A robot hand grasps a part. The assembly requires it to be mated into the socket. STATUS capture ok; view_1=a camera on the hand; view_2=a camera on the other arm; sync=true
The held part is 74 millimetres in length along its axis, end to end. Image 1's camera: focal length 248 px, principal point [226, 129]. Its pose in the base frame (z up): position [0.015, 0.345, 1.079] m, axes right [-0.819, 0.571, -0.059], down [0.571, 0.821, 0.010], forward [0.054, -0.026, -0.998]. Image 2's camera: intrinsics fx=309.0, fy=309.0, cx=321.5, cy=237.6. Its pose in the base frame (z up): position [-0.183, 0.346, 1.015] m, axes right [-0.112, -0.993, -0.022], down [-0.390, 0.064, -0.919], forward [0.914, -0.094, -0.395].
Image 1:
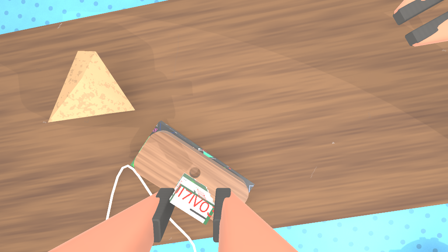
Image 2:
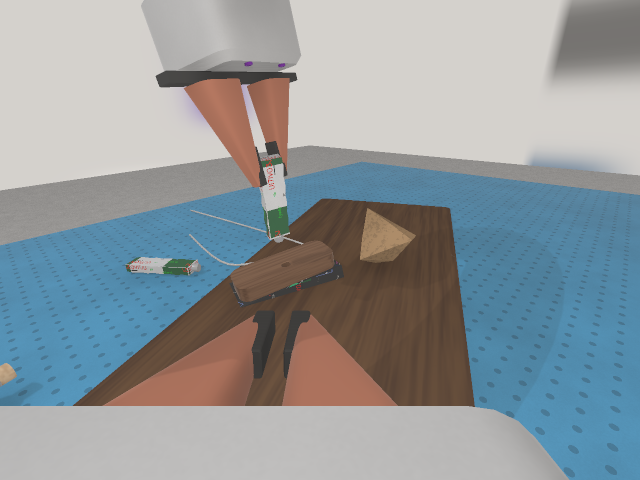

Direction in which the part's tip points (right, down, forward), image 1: [-0.14, 0.10, 0.98]
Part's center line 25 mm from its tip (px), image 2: [275, 215]
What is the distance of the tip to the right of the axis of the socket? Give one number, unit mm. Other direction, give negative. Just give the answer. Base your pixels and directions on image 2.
-1.1
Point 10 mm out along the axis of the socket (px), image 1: [193, 176]
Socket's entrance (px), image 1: [194, 172]
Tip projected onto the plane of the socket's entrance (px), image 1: [194, 174]
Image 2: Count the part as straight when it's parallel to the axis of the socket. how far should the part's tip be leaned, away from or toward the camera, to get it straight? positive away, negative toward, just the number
-10.8°
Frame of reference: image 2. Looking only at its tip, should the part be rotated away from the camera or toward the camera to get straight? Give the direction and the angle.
Toward the camera, 10.8°
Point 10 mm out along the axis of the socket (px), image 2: [283, 254]
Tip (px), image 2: [278, 239]
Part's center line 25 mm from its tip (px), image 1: [192, 189]
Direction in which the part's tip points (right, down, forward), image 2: [0.02, 0.81, 0.59]
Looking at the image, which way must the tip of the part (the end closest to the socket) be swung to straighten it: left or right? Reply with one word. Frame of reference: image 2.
right
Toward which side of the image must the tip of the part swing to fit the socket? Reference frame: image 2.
Right
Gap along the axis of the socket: 24.9 mm
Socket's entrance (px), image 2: [285, 264]
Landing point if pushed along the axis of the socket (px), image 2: [284, 264]
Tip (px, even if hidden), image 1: [192, 184]
